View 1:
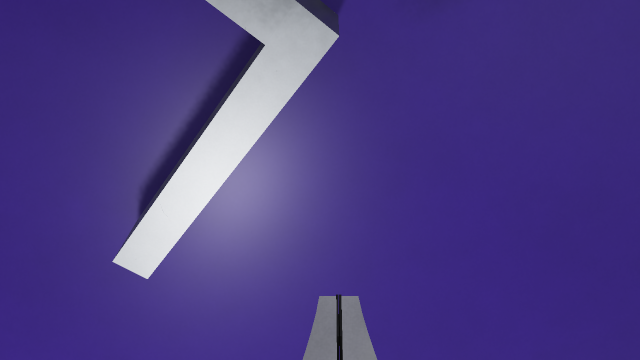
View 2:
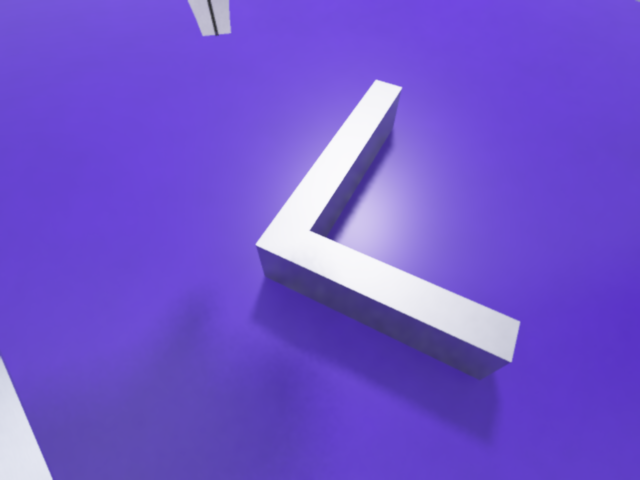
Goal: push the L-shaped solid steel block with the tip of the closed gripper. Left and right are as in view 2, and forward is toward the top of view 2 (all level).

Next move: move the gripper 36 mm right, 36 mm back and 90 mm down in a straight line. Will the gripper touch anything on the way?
Yes
